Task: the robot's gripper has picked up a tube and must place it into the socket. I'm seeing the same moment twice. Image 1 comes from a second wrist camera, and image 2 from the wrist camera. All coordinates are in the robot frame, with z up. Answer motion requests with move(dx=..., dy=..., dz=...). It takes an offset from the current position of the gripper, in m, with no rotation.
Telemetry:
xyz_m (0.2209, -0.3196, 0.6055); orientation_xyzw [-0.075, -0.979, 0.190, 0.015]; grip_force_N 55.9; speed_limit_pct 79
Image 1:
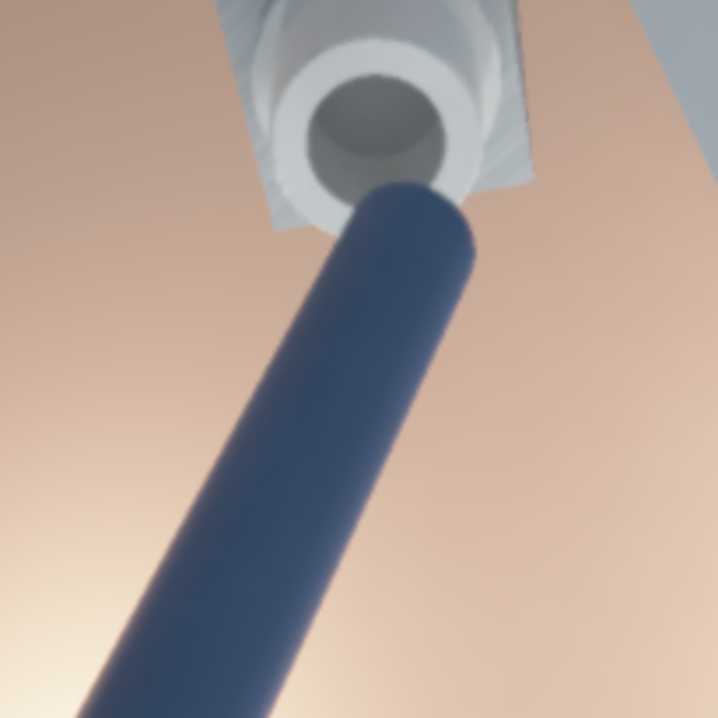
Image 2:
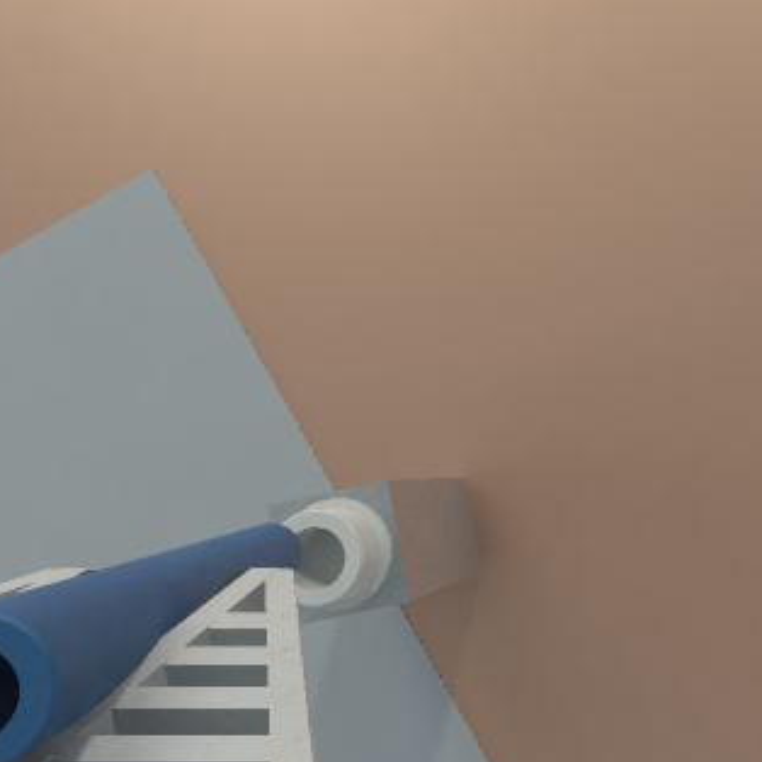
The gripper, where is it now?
(0.2209, -0.3196, 0.6055)
